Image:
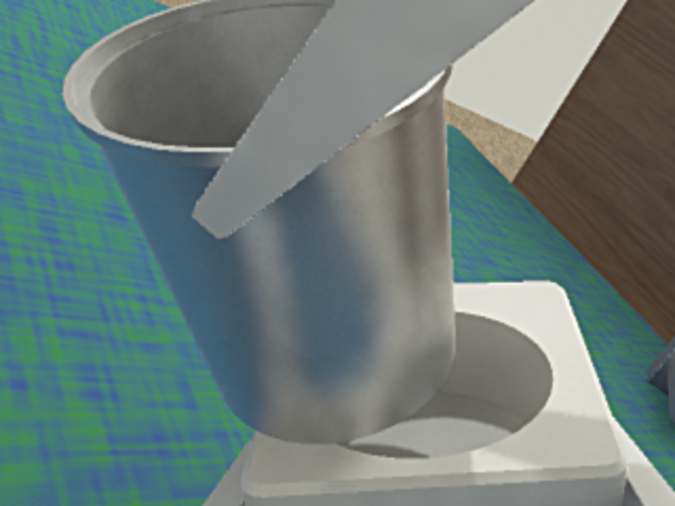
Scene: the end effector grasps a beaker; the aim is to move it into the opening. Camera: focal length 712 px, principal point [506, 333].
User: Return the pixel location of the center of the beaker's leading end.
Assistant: [338, 349]

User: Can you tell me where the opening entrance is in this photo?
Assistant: [424, 372]

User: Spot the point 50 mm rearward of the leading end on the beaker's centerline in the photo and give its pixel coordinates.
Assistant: [282, 122]

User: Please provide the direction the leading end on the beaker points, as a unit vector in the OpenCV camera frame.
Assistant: [0.01, 0.71, 0.70]

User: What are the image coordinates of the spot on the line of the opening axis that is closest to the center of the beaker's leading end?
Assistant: [423, 349]

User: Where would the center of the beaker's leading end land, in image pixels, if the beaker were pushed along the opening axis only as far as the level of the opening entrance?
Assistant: [341, 372]

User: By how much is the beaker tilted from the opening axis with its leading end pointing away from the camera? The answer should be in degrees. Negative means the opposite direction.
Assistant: 13.2

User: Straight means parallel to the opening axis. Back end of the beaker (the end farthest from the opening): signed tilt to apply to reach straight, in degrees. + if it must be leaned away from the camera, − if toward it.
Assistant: 13.2°

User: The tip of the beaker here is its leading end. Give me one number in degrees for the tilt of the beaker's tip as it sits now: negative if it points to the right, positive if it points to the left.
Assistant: -4.1°
